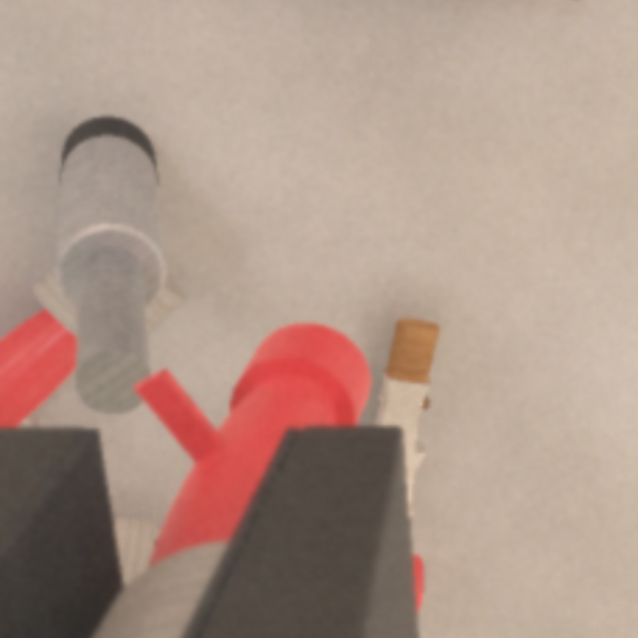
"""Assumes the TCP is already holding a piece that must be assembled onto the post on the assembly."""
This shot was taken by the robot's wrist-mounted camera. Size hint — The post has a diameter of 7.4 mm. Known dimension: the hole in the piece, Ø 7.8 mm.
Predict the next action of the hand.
Tilt the piece's tail end 18 deg to the right, pivoting on its leading end. Shift the piece 19 mm to the left. Then slide it straight on.
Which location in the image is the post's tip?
(113, 382)
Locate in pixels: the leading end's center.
(311, 376)
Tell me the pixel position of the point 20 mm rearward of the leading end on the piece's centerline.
(267, 464)
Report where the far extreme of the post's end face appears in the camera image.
(119, 414)
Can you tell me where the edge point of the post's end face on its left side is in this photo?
(75, 387)
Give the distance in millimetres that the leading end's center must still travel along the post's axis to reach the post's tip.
6 mm
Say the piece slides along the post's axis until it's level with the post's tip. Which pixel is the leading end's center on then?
(305, 353)
